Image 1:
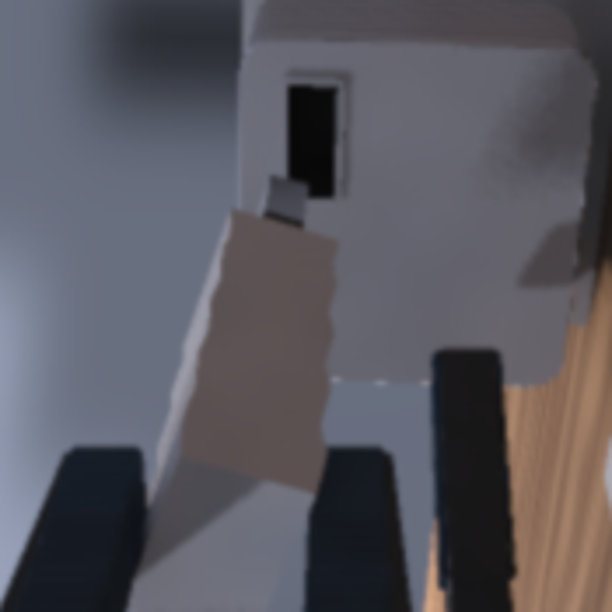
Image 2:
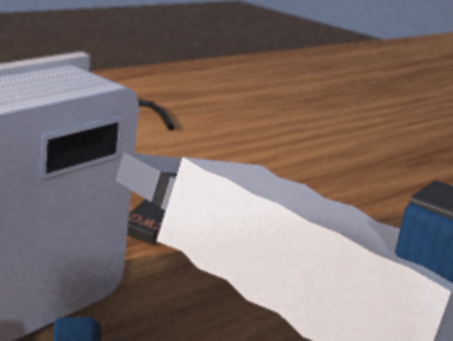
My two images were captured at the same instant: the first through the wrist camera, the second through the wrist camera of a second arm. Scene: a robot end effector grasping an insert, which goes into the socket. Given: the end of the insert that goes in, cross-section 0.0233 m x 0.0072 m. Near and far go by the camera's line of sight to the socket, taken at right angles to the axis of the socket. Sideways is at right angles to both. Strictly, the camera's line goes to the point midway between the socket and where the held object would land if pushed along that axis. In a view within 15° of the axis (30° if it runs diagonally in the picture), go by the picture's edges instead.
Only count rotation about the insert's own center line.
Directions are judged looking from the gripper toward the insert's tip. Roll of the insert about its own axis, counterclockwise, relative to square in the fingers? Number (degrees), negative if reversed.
-19
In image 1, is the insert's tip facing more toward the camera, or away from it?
away
